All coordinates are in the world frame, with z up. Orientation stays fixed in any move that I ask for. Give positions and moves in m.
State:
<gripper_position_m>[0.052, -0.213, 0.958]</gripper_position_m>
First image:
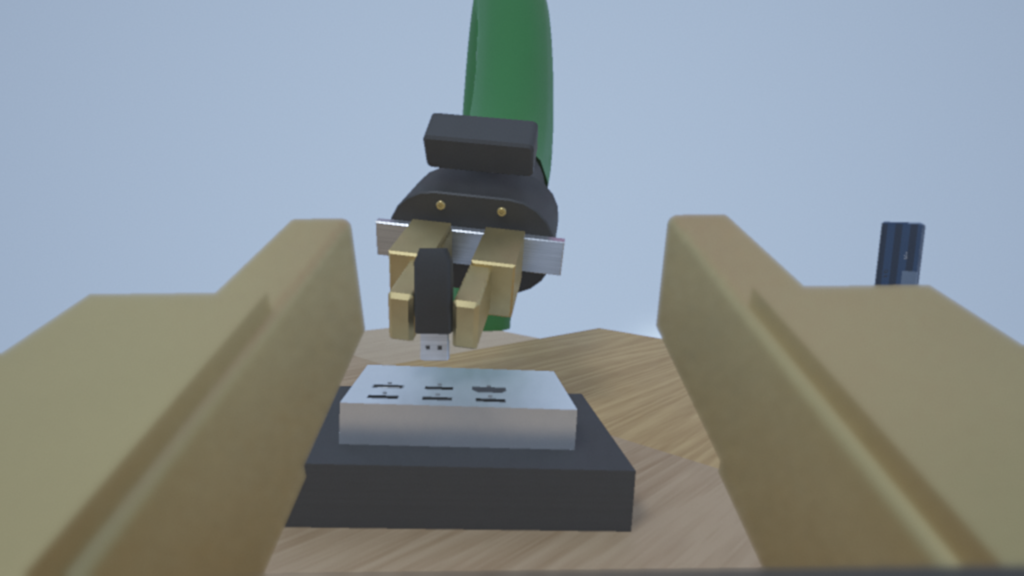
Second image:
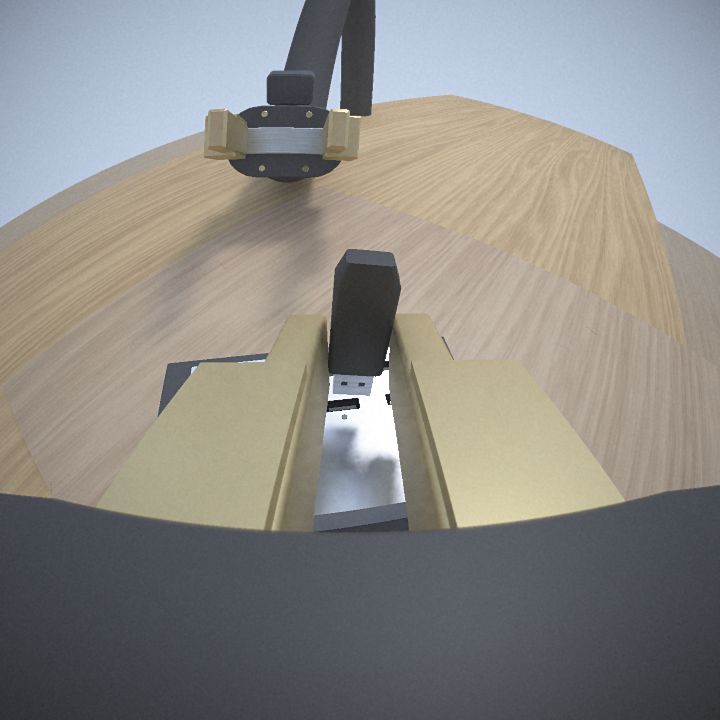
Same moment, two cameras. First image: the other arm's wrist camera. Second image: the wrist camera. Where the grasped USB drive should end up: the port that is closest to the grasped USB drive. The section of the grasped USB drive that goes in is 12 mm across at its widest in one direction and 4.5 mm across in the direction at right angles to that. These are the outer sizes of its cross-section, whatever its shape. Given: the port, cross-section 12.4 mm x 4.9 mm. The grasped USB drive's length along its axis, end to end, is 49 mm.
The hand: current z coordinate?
0.958 m
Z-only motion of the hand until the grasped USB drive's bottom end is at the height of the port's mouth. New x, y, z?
[0.052, -0.213, 0.946]
